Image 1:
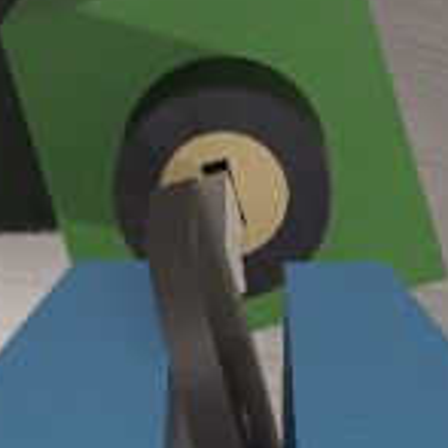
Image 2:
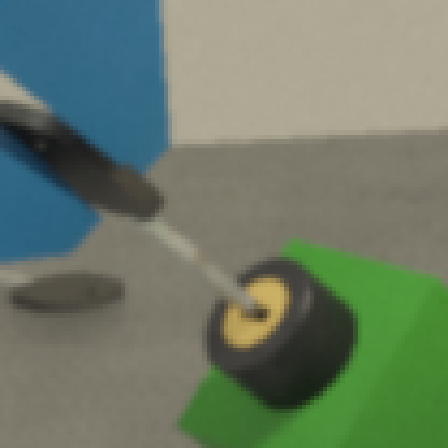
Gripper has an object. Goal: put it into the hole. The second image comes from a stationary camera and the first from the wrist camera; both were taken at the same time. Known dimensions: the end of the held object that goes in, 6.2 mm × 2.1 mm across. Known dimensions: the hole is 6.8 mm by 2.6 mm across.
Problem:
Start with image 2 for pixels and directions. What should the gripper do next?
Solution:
It's lined up and straight, so slide it straight in.
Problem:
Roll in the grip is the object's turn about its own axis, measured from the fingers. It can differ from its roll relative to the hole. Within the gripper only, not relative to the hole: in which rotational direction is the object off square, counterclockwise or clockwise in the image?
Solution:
Counterclockwise
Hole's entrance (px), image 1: (223, 194)
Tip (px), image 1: (224, 195)
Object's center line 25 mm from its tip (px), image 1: (224, 284)
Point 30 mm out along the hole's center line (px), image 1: (222, 305)
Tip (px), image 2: (255, 311)
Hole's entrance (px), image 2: (255, 312)
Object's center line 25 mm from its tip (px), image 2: (157, 230)
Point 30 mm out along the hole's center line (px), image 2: (136, 213)
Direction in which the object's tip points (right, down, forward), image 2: [0.47, 0.61, 0.64]
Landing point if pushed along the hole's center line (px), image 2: (256, 312)
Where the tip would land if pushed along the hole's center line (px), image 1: (224, 195)
